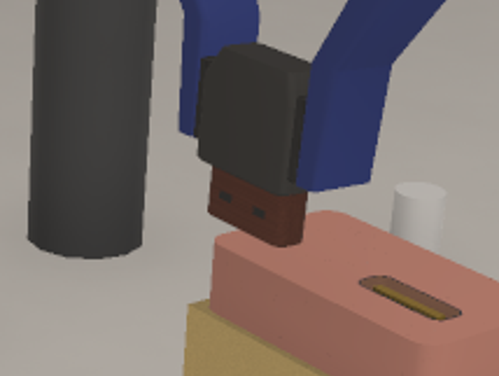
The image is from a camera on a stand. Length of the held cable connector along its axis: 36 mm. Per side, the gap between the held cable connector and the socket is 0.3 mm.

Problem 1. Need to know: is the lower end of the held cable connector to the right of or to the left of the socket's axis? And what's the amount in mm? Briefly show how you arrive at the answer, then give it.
Tip at (253, 227), socket at (409, 297)
Gap along the axis ≈ 15.7 mm
Pushed straight in, it lands at (248, 296)
Its miss has a component of 160.4 px to the left
Scale that way ≈ 4.73 px/mm
Offset = 160.4 / 4.73 = 33.9 mm
=> left, 33.9 mm

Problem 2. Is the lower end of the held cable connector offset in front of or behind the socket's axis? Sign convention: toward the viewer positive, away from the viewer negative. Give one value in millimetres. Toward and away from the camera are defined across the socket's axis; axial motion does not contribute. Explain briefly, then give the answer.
Tip at (253, 227), socket at (409, 297)
Gap along the axis ≈ 15.7 mm
Pushed straight in, it lands at (248, 296)
Its miss has a component of 15.7 px toward the viewer
Scale that way ≈ 1.81 px/mm
Offset = 15.7 / 1.81 = 8.7 mm
=> 8.7
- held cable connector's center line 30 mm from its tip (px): (269, 87)
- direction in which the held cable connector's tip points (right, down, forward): [-0.08, 0.92, 0.38]
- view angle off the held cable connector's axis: 70°
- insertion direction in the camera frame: [-0.06, 0.92, 0.39]
